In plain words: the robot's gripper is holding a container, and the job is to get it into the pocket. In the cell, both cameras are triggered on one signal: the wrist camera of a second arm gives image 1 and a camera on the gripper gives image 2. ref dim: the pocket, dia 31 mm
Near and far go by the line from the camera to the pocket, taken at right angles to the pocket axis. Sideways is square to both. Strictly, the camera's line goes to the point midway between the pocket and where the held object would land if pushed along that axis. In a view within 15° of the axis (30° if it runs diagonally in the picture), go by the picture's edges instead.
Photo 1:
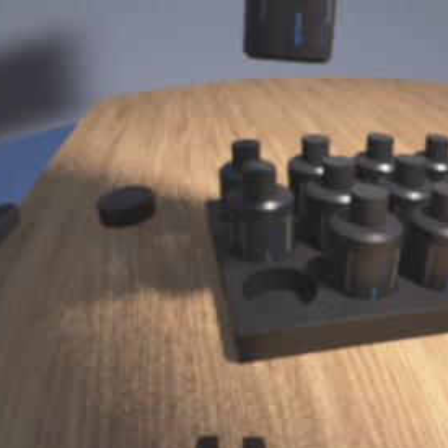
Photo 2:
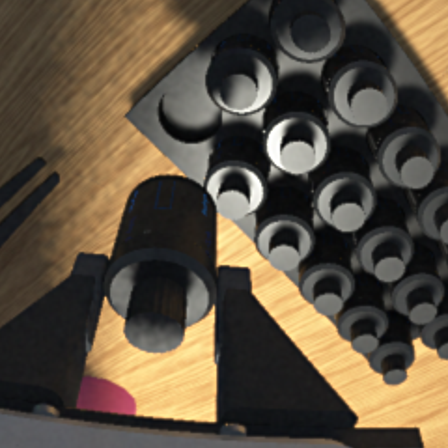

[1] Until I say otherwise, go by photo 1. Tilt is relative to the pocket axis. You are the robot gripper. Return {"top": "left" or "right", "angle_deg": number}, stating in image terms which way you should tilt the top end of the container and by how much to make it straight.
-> {"top": "left", "angle_deg": 5}
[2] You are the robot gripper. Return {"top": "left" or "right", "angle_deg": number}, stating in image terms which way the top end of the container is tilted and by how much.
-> {"top": "right", "angle_deg": 5}
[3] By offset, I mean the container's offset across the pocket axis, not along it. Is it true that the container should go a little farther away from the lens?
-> No
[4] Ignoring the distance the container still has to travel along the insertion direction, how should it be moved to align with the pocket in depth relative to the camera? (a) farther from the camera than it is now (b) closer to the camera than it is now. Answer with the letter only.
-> b
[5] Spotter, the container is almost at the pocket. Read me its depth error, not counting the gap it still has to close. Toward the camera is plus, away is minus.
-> -8 mm
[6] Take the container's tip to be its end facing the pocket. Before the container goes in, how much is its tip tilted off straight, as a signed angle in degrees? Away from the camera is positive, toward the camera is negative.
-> -5°
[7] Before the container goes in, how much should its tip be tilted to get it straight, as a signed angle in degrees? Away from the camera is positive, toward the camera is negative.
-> +5°
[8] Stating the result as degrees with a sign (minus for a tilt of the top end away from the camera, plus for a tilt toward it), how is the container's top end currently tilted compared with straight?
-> -5°
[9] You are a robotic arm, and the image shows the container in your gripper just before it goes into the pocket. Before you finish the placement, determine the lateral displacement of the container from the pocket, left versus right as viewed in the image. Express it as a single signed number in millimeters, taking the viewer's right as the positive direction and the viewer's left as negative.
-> +4 mm
